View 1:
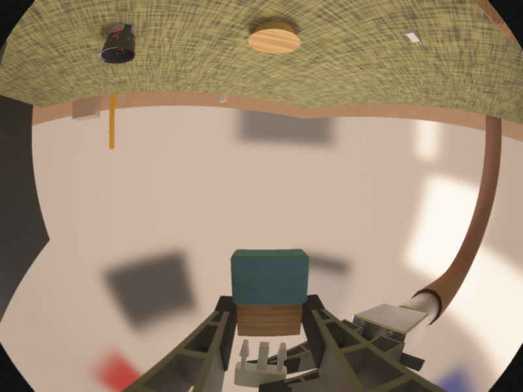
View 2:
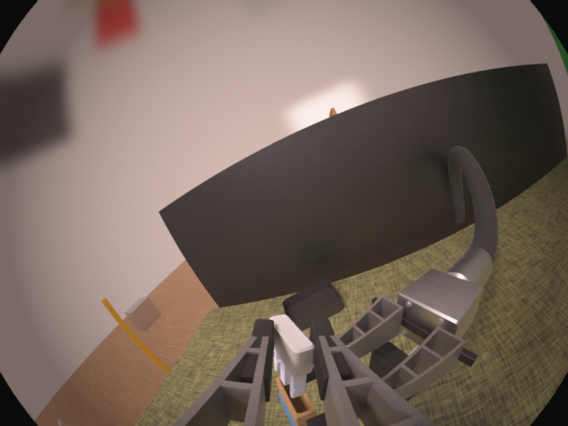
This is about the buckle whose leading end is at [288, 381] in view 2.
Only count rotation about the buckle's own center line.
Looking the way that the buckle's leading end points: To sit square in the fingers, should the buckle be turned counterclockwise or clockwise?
Clockwise
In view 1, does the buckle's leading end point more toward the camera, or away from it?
Toward
